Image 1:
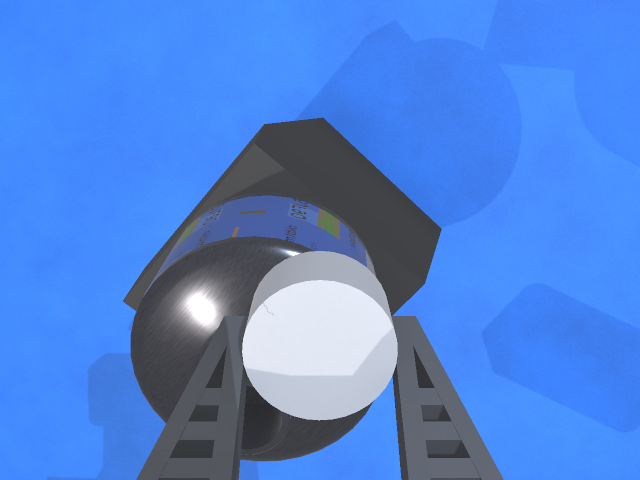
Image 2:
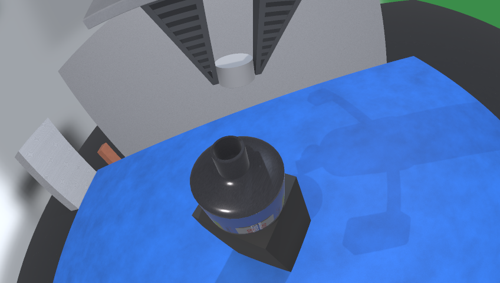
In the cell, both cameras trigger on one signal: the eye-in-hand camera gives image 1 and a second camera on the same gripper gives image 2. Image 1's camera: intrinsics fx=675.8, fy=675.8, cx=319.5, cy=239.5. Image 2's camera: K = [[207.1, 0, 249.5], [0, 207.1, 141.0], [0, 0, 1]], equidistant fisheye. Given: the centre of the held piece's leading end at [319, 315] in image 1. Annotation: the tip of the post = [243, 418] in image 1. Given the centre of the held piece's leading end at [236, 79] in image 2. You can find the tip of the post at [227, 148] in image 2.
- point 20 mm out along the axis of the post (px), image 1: [231, 475]
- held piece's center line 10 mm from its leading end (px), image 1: [319, 339]
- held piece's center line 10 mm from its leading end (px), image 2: [234, 66]
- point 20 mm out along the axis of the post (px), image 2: [219, 125]
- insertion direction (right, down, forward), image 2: [0.14, 0.66, 0.74]
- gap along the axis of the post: 22 mm
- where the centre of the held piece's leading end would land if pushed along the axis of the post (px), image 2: [241, 103]
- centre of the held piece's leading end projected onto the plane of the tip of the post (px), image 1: [323, 267]
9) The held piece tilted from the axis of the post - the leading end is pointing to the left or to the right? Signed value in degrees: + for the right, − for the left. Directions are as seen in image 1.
-1
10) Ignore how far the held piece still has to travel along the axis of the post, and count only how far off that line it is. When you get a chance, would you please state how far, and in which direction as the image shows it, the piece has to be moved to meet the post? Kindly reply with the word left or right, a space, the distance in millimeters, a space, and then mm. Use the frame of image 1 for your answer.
left 12 mm
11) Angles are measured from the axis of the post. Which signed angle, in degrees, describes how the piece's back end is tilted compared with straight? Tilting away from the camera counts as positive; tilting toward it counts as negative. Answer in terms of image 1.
-4°
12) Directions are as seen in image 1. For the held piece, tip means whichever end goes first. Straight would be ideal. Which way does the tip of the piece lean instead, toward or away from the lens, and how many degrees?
Away from the lens, 4°
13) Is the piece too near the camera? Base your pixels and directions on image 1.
Yes
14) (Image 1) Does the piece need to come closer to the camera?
No.
